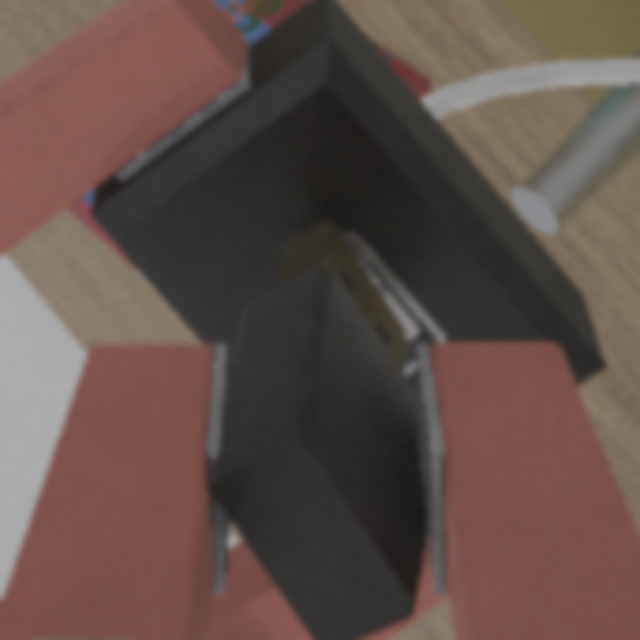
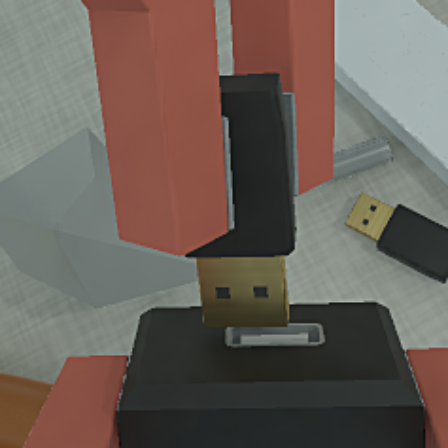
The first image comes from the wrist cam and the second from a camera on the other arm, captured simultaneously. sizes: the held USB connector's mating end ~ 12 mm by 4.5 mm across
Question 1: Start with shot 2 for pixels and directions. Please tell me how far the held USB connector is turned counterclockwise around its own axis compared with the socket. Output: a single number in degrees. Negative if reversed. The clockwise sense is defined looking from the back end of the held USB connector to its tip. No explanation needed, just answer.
-6.0

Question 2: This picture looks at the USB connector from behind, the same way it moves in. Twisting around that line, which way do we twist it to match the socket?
Counterclockwise.

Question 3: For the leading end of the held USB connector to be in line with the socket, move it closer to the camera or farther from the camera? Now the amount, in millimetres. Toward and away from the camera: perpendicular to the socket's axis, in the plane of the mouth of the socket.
0 mm

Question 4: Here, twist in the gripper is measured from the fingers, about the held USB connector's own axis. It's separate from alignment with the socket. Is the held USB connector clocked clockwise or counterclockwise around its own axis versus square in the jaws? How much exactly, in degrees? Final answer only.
counterclockwise, 30.8 degrees

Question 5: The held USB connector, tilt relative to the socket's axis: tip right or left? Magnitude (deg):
right, 2.2 degrees

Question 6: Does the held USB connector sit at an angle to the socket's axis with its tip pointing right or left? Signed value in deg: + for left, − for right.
-2.2

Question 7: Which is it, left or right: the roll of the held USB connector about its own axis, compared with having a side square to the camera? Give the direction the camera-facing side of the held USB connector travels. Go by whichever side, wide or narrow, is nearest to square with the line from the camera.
left

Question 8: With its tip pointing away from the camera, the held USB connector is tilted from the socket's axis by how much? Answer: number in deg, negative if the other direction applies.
5.2

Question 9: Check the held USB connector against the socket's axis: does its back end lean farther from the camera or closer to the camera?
closer
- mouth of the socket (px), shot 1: (372, 305)
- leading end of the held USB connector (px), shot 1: (347, 285)
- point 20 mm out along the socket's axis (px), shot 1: (384, 433)
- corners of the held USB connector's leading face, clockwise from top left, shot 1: (286, 240), (331, 217), (407, 330), (362, 352)
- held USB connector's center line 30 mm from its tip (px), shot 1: (319, 498)
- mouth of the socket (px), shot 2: (274, 334)
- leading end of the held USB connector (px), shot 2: (246, 319)
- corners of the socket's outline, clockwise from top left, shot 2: (230, 327), (317, 325), (320, 342), (229, 344)
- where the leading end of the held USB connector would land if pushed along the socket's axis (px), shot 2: (247, 334)
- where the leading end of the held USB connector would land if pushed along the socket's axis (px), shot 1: (346, 272)
